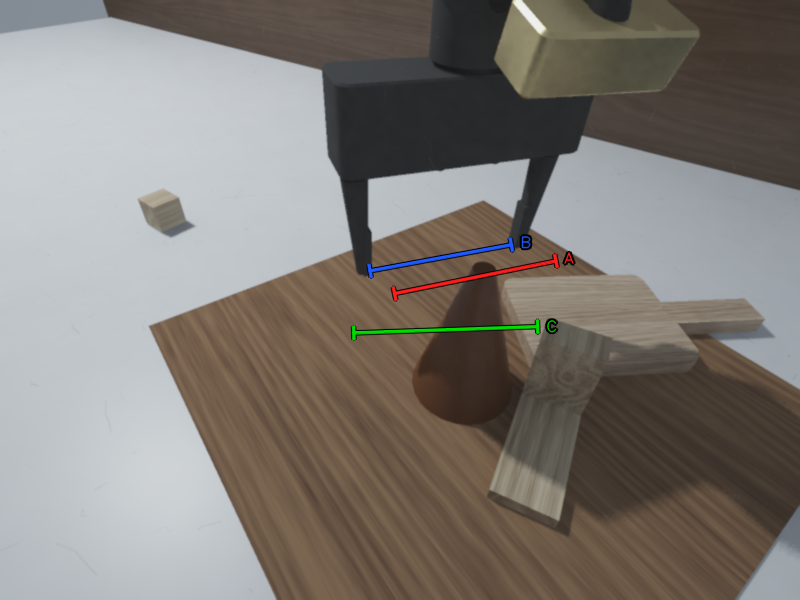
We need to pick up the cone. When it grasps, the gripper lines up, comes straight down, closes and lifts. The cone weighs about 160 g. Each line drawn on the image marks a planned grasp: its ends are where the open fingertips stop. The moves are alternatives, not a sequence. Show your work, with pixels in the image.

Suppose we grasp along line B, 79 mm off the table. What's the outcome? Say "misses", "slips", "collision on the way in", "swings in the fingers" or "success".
Open fingertips: (370, 270) and (511, 244)
Way in: clear.
Between the pads: nothing. They close 30 mm to the side of it.
Answer: misses

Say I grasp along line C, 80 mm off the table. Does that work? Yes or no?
Open fingertips: (353, 332) and (537, 326)
Way in: clear.
Between the pads: nothing. They close 8 mm to the side of it.
Answer: No
